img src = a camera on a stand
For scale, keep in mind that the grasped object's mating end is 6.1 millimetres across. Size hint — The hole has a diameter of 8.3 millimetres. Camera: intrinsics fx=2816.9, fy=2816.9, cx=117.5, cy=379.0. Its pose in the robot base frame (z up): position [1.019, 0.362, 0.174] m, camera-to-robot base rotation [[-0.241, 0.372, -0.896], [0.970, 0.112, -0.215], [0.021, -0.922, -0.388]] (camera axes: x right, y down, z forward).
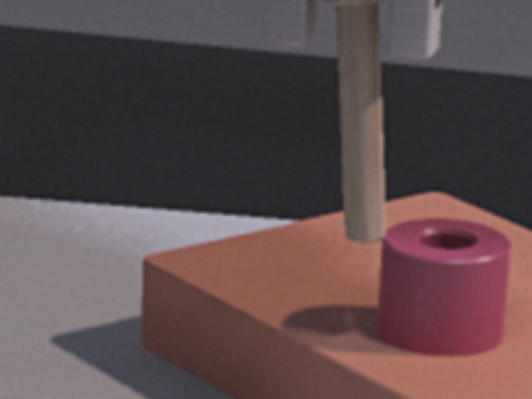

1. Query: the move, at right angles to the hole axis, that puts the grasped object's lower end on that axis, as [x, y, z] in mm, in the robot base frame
[-4.8, 11.6, 0.0]
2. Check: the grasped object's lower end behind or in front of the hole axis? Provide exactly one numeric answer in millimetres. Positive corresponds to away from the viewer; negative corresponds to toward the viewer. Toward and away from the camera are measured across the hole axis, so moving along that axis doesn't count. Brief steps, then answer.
Tip at (365, 238), hole at (446, 238)
Gap along the axis ≈ 0.4 mm
Pushed straight in, it lands at (365, 241)
Its miss has a component of 7.4 px toward the viewer
Scale that way ≈ 2.25 px/mm
Offset = 7.4 / 2.25 = 3.3 mm
Answer: -3.3
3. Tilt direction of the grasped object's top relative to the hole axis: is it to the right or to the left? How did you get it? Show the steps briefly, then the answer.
Tip at (365, 238)
30 mm back along its center line: (358, 43)
If it were straight, that would be at (376, 45)
The difference has a component of 18.3 px to the left
At about 6.88 px/mm, that's 18.3 / 6.88 = 2.7 mm
Its top leans asin(2.7 / 30) = 5° that way, so its tip points to the right
Answer: left
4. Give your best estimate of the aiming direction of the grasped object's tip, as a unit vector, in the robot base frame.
[0.02, 0.09, -1.00]
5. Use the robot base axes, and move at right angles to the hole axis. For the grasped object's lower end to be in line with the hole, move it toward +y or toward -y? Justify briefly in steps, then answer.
Move to the right ≈ 12.1 mm, along [-0.13, 0.99, 0.00]
Move away from the viewer ≈ 3.3 mm, along [-0.99, -0.13, 0.00]
y: 12.1 × 0.99 + 3.3 × -0.13 = 11.5 mm
Answer: +y
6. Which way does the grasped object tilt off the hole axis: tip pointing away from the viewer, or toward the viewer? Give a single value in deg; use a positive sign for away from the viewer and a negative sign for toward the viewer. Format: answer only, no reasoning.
-2
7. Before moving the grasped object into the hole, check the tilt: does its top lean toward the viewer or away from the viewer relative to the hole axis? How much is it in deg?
away, 2 deg
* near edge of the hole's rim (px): (446, 248)
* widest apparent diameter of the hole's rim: 55 px
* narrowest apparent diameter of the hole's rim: 18 px
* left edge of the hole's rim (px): (419, 237)
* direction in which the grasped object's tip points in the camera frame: [0.06, 0.94, 0.35]
